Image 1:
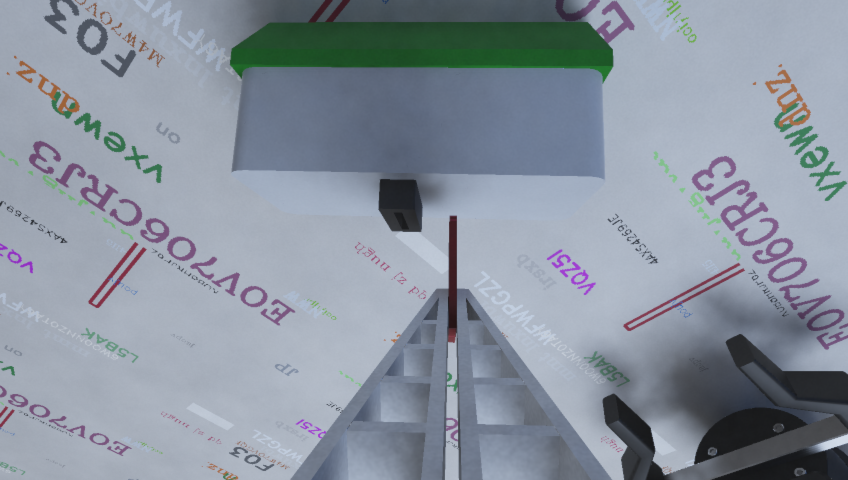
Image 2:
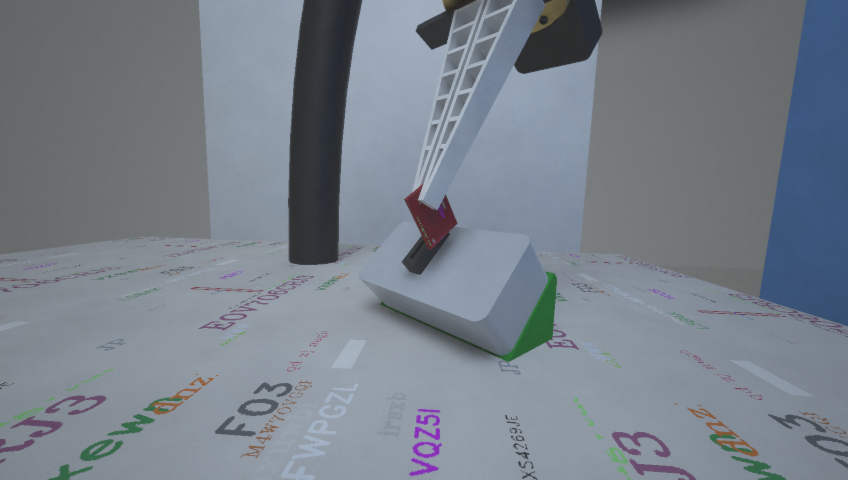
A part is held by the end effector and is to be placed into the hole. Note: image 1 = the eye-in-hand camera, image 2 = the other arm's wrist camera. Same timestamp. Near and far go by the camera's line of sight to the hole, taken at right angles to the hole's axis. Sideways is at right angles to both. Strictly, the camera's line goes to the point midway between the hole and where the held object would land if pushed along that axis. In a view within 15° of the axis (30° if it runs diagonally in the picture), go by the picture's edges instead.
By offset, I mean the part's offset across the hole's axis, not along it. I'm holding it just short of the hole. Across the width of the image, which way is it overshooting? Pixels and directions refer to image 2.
To the right.
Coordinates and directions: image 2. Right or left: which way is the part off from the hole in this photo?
It's off to the right.
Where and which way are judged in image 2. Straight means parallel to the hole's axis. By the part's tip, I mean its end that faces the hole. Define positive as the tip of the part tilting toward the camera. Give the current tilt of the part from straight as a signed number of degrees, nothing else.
4
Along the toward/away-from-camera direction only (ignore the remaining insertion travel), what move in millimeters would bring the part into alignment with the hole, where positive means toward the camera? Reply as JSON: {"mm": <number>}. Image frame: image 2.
{"mm": -11.8}
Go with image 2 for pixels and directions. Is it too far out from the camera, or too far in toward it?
Too far in toward the camera, 11.8 mm.
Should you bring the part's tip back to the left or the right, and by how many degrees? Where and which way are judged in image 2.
The right, 9°
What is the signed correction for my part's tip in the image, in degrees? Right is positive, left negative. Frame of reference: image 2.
9°
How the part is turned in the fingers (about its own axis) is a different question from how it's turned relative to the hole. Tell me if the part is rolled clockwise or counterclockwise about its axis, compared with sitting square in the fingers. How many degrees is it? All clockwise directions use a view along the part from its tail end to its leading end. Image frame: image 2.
clockwise, 1°
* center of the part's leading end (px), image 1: [452, 230]
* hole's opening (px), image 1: [402, 221]
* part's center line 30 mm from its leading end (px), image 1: [452, 329]
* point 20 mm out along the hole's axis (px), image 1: [399, 284]
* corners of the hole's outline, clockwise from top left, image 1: [393, 212], [402, 212], [409, 229], [401, 229]
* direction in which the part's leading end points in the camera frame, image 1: [0.02, -0.94, 0.35]
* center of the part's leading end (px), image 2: [443, 236]
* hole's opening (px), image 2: [422, 242]
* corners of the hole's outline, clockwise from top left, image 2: [432, 227], [435, 228], [412, 258], [409, 258]
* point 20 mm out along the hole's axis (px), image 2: [404, 218]
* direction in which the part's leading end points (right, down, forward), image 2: [0.38, 0.78, 0.50]
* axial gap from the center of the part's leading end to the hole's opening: 3.4 mm
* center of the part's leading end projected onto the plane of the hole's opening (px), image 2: [446, 240]
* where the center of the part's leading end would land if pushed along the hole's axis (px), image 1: [452, 219]
